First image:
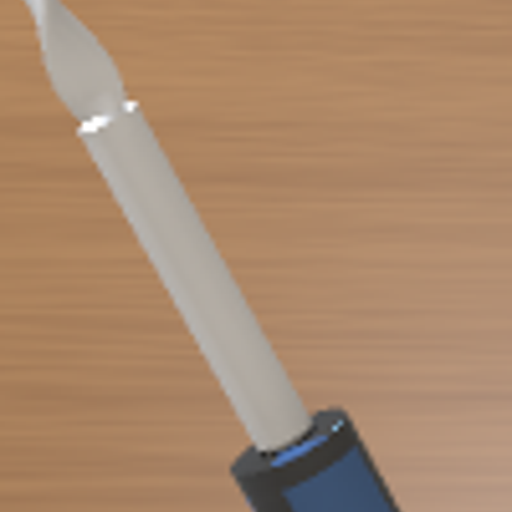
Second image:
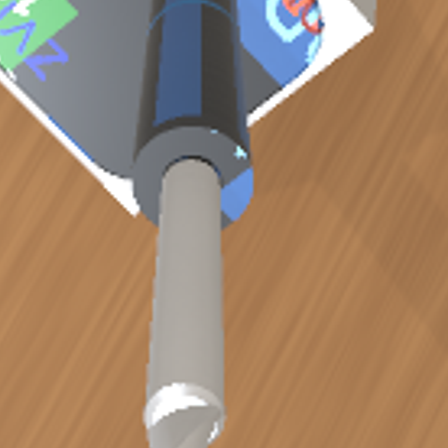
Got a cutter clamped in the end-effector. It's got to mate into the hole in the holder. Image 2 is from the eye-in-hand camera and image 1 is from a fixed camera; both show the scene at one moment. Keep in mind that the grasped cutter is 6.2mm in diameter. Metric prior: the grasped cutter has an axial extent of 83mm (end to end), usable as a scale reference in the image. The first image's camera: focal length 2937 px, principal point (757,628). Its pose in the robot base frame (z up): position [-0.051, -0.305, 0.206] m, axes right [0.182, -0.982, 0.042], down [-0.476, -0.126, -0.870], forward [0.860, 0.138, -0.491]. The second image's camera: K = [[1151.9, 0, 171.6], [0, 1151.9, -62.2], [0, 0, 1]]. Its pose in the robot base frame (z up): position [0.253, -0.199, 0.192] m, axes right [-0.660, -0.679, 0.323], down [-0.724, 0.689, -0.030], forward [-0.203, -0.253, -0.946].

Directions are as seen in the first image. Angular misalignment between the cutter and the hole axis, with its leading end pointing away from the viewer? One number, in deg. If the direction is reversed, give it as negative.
0
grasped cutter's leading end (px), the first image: (287,440)
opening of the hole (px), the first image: (288,441)
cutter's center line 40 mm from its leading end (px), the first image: (91,90)
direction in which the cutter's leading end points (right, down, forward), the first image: [0.41, 0.83, 0.37]
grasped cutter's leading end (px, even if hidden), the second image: (191,182)
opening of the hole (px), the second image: (192,182)
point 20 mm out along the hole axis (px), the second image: (190,289)
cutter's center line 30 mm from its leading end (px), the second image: (186,360)
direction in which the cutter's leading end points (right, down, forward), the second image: [0.03, -0.29, 0.96]
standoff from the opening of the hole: 0.2 mm
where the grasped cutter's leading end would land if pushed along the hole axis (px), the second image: (191,182)
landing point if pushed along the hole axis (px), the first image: (288,441)
